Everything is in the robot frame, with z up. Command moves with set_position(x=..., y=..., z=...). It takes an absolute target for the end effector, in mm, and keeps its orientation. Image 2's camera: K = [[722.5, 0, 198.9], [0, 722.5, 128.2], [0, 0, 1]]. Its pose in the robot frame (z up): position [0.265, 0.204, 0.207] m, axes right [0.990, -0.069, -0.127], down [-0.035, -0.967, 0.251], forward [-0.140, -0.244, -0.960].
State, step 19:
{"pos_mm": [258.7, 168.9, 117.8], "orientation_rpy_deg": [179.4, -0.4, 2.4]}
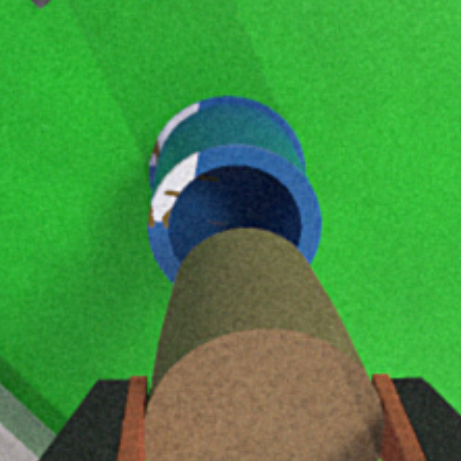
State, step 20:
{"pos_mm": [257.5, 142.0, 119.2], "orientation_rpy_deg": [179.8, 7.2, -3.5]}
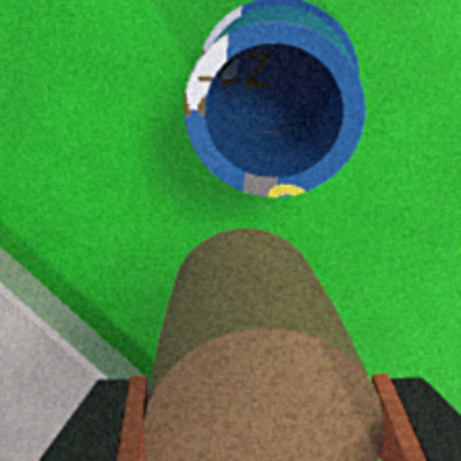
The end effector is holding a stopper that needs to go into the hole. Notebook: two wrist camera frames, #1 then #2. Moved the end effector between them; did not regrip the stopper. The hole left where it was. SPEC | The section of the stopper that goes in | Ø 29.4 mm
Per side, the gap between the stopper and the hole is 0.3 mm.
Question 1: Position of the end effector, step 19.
[258.7, 168.9, 117.8]
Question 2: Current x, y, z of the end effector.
[257.5, 142.0, 119.2]
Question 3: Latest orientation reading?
[179.8, 7.2, -3.5]
